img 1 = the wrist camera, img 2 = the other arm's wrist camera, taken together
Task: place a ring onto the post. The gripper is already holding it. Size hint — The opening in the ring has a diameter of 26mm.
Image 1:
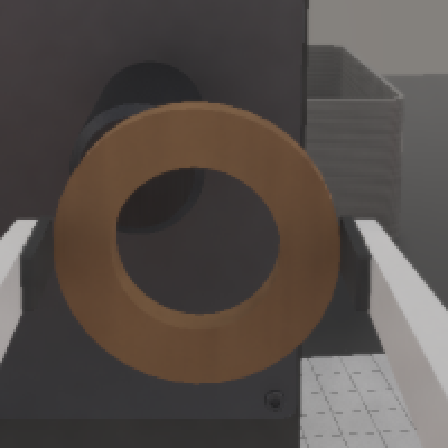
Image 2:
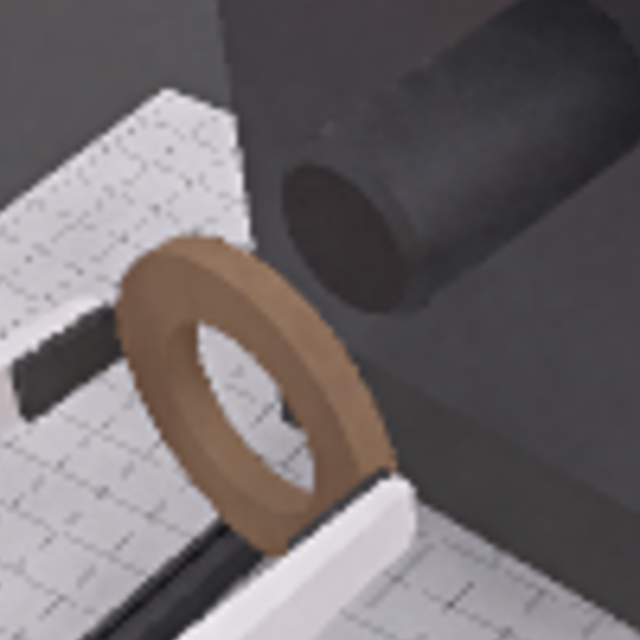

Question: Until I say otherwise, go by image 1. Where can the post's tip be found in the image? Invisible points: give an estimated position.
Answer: [136, 172]
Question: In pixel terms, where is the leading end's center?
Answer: [197, 237]
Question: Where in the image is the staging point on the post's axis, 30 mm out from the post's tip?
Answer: [121, 232]
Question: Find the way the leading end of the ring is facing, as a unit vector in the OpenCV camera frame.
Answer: [0.06, -0.15, 0.99]
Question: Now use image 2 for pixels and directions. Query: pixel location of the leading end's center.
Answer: [271, 398]
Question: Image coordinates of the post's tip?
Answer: [342, 240]
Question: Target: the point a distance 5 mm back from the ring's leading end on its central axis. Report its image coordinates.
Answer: [239, 419]
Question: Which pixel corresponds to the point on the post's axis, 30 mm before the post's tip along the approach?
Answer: [168, 363]
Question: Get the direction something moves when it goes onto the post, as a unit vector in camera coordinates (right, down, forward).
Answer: [0.64, -0.56, 0.52]
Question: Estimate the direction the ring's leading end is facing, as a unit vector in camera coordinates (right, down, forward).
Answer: [0.68, -0.54, 0.50]
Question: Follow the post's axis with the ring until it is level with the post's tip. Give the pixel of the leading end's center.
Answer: [411, 294]
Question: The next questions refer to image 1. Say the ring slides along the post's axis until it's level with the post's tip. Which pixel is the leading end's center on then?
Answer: [198, 187]
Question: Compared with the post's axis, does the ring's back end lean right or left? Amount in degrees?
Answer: 3.3 degrees left
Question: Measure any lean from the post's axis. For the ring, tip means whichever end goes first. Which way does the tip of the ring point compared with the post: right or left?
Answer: Right
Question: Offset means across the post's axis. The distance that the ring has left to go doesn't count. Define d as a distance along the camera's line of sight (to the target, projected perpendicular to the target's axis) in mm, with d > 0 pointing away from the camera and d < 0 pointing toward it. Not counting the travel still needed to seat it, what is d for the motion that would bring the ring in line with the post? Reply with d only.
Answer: -1.4
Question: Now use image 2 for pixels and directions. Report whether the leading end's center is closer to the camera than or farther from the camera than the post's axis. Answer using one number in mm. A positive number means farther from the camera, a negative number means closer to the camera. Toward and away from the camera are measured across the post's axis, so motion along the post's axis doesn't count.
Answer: -5.6
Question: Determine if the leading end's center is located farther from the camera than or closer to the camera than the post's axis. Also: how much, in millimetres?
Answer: 5.6 mm closer
